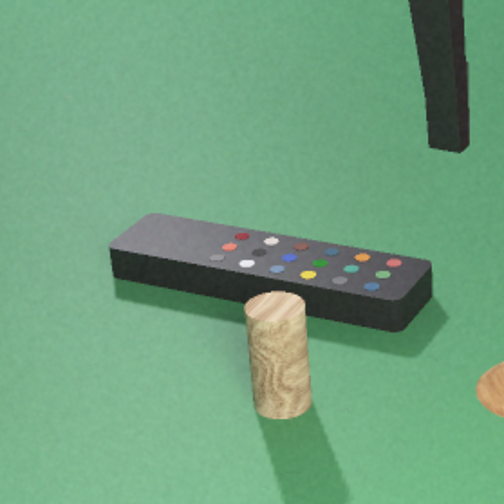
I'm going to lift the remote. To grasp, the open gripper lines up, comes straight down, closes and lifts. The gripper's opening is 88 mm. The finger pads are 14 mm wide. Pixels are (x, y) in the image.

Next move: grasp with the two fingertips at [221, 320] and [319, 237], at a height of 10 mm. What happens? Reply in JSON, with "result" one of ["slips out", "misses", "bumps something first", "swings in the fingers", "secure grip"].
{"result": "secure grip"}
